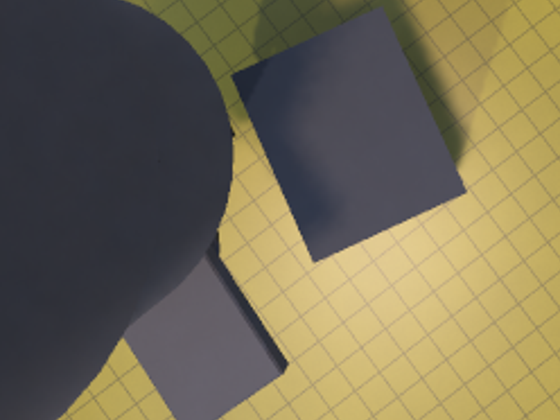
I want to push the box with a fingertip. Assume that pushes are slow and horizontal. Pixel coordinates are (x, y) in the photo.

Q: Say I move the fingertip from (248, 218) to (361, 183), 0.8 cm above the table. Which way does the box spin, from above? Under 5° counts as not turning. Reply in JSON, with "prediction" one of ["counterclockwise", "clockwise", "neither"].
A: {"prediction": "counterclockwise"}
